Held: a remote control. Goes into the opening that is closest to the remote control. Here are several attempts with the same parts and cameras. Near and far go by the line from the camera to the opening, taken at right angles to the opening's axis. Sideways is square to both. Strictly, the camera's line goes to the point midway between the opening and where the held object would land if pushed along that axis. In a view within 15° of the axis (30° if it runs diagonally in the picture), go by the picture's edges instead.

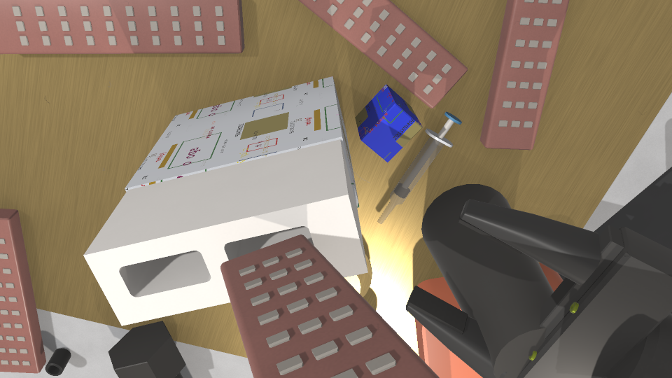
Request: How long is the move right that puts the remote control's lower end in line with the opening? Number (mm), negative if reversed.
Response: +0.3

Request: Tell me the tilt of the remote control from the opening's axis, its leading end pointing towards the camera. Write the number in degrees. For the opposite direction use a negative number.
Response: -18.0

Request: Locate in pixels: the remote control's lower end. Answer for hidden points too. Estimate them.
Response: (267, 265)

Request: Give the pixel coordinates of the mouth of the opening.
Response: (270, 250)

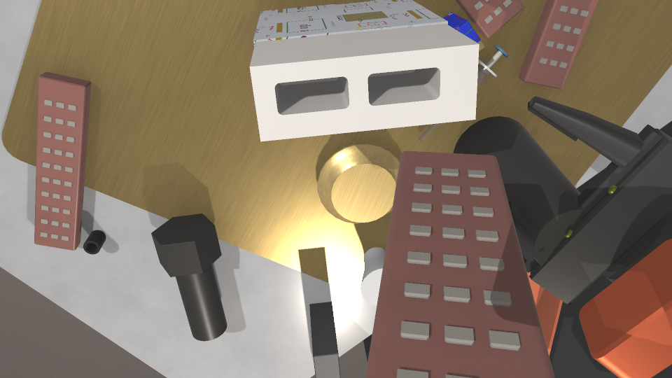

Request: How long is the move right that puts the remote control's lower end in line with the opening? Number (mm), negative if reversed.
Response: -1.3

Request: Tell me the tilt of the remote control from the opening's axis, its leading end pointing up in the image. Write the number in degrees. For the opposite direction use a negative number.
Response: -0.5

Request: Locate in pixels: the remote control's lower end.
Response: (446, 171)

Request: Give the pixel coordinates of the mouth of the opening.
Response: (404, 86)

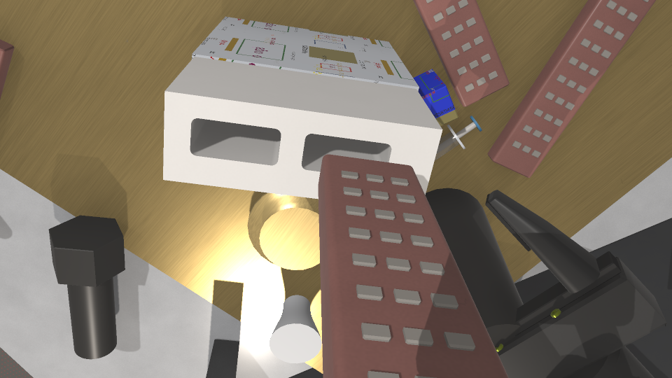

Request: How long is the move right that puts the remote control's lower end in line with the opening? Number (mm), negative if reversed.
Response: -5.2

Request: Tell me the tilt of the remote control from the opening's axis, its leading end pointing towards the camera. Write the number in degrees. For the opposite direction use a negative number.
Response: -2.1

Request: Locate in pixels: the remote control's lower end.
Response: (365, 177)

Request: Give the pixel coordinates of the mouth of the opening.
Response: (346, 157)

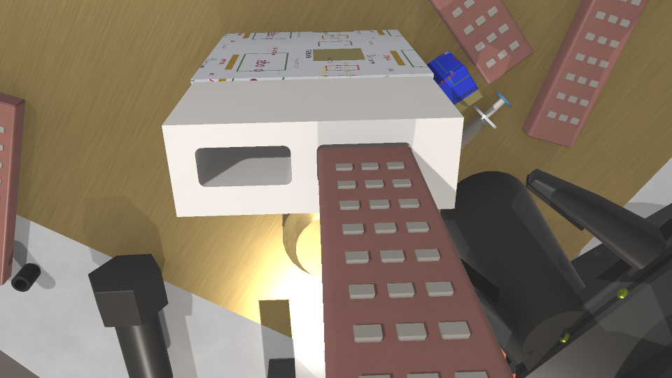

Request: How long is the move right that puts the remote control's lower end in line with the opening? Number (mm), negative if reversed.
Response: 0.0

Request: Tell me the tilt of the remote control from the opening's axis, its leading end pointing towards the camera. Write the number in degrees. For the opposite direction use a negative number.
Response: 0.0

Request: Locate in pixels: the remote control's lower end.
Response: (364, 164)

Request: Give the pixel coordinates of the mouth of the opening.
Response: (363, 163)

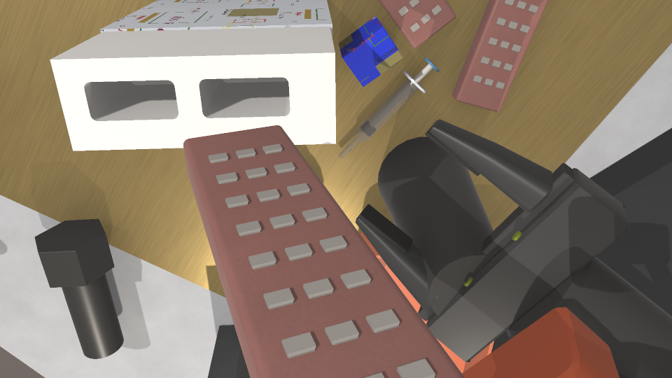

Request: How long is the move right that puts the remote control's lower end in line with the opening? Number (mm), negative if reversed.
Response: -2.6

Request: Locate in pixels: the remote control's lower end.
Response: (235, 150)

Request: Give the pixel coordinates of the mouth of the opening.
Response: (245, 98)
